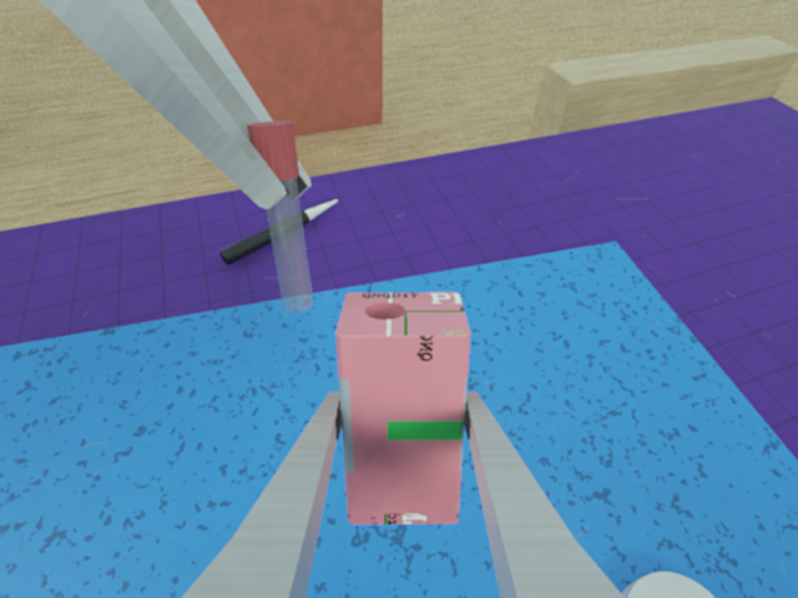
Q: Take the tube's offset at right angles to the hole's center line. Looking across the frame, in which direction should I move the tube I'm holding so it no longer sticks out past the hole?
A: To the right.
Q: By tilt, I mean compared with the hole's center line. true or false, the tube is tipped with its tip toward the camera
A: false
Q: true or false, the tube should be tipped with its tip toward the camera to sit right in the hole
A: true
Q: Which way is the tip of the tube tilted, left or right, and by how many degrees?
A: Right, 2.7 degrees
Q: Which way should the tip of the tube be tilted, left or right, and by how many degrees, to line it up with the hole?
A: Left, 2.7 degrees
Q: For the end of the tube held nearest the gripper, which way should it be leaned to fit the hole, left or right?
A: right
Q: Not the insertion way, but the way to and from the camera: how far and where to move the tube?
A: 5.3 mm closer to the camera
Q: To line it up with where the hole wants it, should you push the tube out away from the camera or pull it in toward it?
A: Pull in
